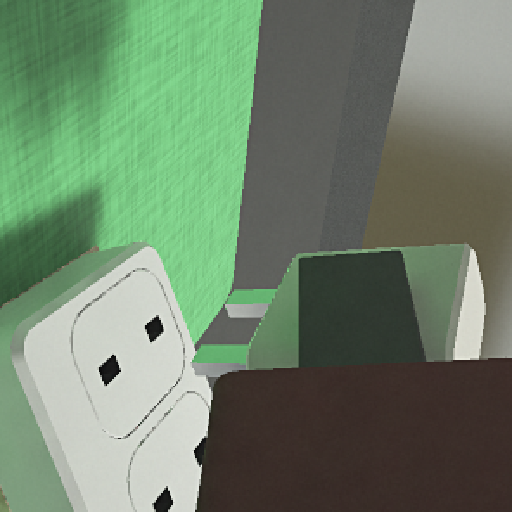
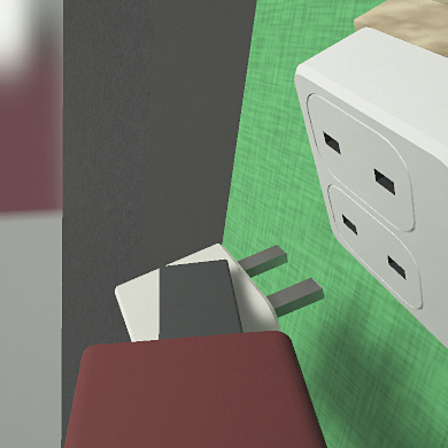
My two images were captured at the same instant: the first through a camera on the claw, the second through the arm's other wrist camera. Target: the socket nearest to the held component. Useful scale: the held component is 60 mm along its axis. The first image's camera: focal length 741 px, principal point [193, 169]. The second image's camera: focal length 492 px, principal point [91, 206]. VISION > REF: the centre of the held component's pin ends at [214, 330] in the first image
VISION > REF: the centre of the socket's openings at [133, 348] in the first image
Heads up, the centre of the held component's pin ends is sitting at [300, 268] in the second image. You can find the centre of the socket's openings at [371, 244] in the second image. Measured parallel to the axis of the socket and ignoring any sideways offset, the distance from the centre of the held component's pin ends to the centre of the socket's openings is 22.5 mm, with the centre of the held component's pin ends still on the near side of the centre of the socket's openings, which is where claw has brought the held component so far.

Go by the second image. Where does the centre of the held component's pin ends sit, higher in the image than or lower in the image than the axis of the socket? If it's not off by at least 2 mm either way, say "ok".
higher
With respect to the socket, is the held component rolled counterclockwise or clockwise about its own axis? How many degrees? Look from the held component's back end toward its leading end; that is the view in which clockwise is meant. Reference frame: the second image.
counterclockwise, 12°
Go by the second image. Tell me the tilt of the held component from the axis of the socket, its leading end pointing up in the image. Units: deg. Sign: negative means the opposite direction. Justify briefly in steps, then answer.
Leading end at [300, 268]
50 mm back along its center line: [161, 327]
If it were straight, that would be at [168, 339]
The difference has a component of 13.2 px up in the image
At about 3.08 px/mm, that's 13.2 / 3.08 = 4.3 mm
Its back end leans asin(4.3 / 50) = 5° that way, so its leading end points down in the image
So: -5
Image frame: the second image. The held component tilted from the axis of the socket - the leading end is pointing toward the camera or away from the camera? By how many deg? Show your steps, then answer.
If it were straight, the held component would be seen about 79° from end-on
It's seen about 73° from end-on
Its back end leans 79 - 73 = 6° toward the camera, so its leading end points away from the camera
So: away, 6°
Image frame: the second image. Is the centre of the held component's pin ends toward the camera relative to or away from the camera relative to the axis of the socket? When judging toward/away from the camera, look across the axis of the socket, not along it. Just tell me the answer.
away
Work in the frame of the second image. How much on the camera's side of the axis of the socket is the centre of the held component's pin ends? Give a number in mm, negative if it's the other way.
-2.3
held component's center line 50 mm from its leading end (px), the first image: [420, 329]
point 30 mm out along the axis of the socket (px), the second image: [287, 289]
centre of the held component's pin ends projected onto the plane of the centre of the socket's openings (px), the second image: [362, 235]
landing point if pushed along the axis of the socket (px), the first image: [142, 341]
